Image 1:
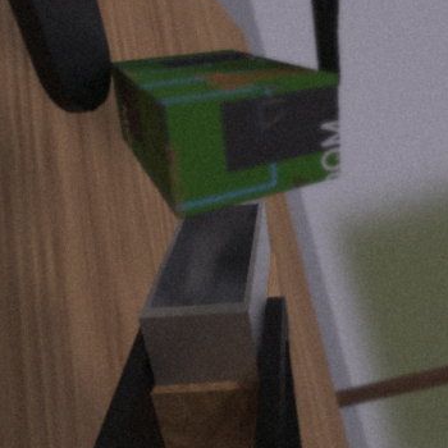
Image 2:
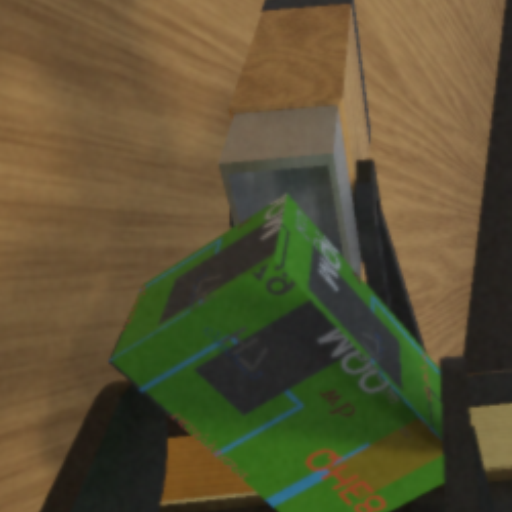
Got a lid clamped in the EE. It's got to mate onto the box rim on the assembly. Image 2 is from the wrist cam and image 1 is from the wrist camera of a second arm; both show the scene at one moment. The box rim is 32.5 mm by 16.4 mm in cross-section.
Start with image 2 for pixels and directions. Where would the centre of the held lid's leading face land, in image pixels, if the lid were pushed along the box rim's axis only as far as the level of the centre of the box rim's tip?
(318, 248)

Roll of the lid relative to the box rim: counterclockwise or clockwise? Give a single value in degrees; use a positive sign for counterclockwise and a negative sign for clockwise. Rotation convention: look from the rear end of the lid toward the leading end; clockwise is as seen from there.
28.7

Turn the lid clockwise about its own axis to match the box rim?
yes

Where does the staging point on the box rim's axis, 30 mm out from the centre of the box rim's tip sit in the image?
(270, 407)

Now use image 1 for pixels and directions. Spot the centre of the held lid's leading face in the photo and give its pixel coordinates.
(215, 156)

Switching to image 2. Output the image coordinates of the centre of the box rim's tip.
(294, 246)

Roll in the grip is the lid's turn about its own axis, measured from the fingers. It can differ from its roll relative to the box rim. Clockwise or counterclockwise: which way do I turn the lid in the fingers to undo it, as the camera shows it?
clockwise

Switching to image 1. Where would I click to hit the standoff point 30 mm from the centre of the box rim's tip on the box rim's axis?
(183, 86)

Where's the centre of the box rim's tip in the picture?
(212, 248)

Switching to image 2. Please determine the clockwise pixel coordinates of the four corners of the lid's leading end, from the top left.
(142, 283), (287, 192), (456, 386), (326, 458)

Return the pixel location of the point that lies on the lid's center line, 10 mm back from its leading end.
(302, 392)

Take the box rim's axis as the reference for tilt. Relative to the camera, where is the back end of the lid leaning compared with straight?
Toward the camera

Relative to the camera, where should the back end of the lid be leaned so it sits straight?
Away from the camera

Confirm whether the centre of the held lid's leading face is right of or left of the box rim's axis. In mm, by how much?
right, 4 mm

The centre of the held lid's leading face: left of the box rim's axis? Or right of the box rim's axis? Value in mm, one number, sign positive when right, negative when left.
4

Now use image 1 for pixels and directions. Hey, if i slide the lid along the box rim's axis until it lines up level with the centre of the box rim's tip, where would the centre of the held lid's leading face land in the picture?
(231, 249)

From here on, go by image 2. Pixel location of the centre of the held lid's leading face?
(308, 337)

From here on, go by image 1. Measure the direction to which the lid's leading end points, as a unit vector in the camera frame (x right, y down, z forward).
[0.05, 0.95, 0.31]

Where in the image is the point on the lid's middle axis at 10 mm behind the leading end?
(209, 95)

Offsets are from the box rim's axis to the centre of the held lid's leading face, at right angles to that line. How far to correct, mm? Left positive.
3 mm

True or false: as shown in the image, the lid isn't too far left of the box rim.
True

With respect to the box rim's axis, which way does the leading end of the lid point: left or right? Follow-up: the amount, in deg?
left, 2.7°

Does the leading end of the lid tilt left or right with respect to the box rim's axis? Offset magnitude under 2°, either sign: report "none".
left
